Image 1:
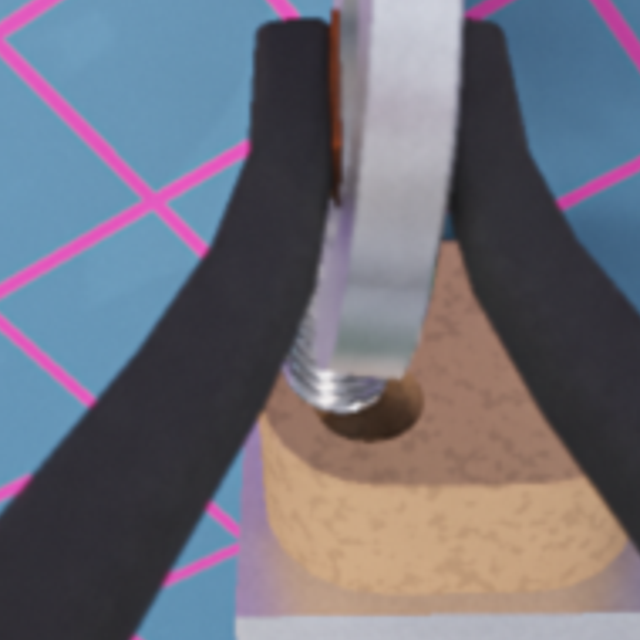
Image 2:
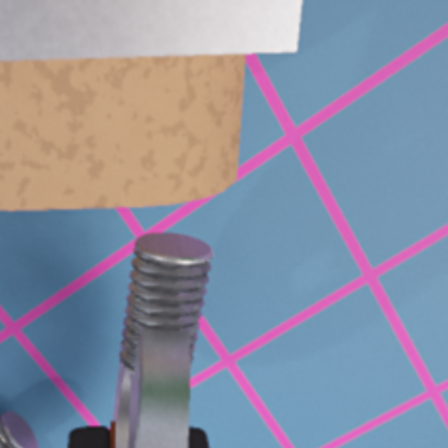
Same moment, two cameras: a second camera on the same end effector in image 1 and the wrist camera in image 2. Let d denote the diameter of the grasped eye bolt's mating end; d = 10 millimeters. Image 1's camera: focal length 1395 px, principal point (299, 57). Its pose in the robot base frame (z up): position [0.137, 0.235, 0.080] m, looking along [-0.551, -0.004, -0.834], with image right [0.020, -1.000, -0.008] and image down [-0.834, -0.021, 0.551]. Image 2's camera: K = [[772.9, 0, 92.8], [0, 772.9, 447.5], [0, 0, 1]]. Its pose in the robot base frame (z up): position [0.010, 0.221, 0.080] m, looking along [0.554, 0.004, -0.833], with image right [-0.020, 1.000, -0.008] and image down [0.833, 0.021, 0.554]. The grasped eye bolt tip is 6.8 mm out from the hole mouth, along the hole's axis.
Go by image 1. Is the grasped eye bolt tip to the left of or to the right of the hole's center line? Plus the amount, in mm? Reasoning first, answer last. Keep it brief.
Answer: Tip at (335, 373), hole at (368, 399)
Gap along the axis ≈ 6.8 mm
Pushed straight in, it lands at (336, 424)
Its miss has a component of 32.8 px to the left
Scale that way ≈ 10.38 px/mm
Offset = 32.8 / 10.38 = 3.2 mm
Final answer: Left, 3.2 mm

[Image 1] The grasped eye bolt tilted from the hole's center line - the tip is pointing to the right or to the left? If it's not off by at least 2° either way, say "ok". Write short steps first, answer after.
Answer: Tip at (335, 373)
30 mm back along its center line: (377, 110)
If it were straight, that would be at (329, 108)
The difference has a component of 48.0 px to the right
At about 12.36 px/mm, that's 48.0 / 12.36 = 3.9 mm
Its back end leans asin(3.9 / 30) = 7° that way, so its tip points to the left
Final answer: Left

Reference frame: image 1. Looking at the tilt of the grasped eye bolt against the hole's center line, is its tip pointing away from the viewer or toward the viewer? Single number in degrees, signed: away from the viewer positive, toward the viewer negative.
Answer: 0

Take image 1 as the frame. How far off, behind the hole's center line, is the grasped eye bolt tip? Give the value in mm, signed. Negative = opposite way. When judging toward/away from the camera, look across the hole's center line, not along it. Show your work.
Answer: Image 1: tip at (335, 373), hole at (368, 399)
Image 2: tip at (174, 244), hole at (147, 180)
Let g be the gap along the axis, d the offset away from image 1's camera, and s the offset to the right in image 1
s ≈ -3.2 mm
In image 1 it looks 2.3 mm out along the axis: 0.68 g + 0.73 d + 0.01 s = 2.3
In image 2 it looks 7.3 mm out along the axis: 0.97 g - 0.25 d + 0.02 s = 7.3
Solving: g = 6.8 mm, d = -3.1 mm
Final answer: -3.1

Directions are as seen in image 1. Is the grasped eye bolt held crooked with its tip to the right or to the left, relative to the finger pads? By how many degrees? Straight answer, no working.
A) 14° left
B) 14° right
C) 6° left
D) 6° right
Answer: C
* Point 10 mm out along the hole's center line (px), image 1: (368, 324)
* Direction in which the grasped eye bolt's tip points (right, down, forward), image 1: [-0.10, 0.83, 0.55]
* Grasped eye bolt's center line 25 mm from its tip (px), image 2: (145, 419)
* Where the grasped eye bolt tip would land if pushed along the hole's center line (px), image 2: (175, 187)

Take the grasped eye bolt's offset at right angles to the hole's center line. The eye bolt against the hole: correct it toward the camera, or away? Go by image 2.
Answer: away

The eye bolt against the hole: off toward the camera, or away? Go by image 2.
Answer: toward the camera
